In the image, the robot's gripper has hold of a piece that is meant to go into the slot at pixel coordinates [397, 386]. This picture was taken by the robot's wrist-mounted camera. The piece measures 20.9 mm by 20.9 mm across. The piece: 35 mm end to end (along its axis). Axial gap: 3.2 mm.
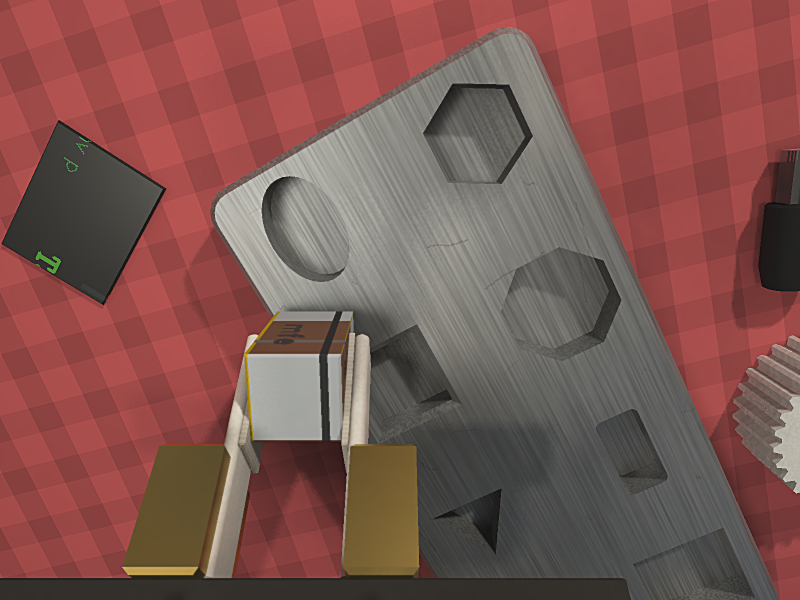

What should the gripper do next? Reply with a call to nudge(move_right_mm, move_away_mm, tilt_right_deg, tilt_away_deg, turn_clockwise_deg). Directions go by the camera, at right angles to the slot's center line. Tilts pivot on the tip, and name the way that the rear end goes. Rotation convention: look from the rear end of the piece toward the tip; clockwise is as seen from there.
nudge(25.1, 7.2, -1, 1, -29)
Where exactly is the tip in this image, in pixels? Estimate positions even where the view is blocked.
(316, 346)
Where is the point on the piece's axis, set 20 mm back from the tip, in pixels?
(305, 373)
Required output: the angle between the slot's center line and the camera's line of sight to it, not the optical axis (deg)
24
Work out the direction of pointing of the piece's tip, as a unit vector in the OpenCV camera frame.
[0.00, -0.25, 0.97]
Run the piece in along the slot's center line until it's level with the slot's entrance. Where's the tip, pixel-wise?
(318, 342)
